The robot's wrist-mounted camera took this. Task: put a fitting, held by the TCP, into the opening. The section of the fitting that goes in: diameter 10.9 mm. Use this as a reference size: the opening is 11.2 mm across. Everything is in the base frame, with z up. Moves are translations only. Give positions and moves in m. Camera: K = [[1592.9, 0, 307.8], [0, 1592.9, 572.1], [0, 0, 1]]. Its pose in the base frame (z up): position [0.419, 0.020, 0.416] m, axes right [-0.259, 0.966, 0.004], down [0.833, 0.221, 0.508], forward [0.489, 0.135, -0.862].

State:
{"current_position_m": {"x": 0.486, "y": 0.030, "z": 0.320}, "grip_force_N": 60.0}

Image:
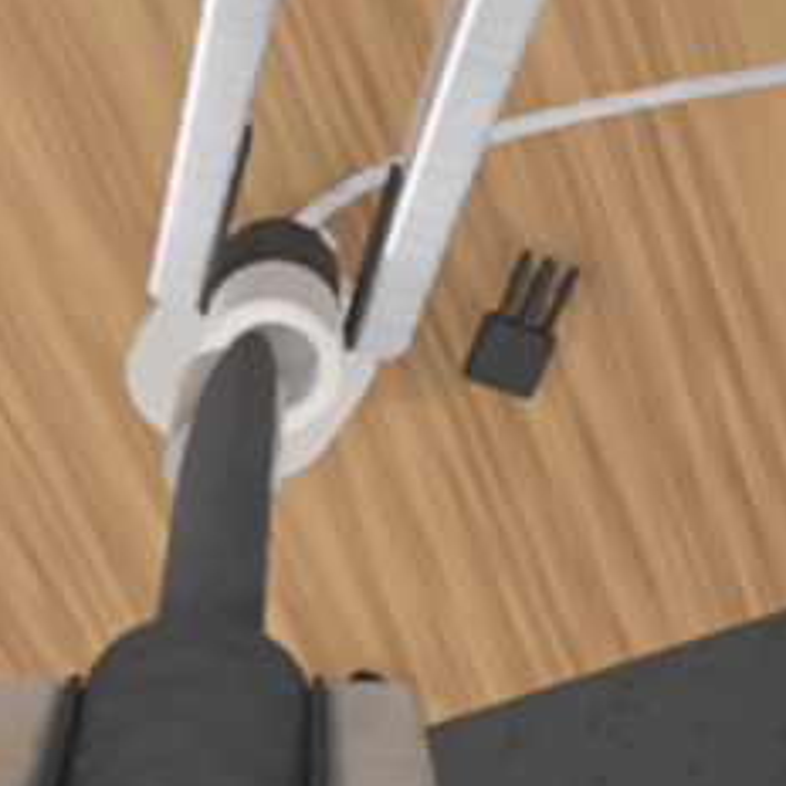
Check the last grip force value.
60.0 N
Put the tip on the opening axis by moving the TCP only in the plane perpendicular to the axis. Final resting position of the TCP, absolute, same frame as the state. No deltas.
{"x": 0.492, "y": 0.035, "z": 0.320}
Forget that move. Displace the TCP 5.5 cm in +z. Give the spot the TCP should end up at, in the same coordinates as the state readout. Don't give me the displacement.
{"x": 0.486, "y": 0.030, "z": 0.375}
